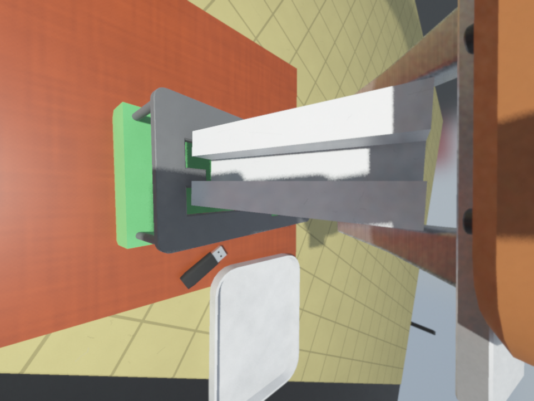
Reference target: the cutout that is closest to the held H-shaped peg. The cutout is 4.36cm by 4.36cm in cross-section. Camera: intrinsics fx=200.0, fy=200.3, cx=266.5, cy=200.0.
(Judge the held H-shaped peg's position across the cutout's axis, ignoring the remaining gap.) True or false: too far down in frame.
False

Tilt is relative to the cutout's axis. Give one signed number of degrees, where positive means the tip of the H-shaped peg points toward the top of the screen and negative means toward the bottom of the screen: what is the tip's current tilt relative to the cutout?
4

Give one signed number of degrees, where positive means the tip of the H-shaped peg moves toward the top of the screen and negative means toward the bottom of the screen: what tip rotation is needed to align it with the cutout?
-4

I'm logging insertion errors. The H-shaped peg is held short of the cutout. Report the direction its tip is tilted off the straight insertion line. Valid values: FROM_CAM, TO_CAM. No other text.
TO_CAM
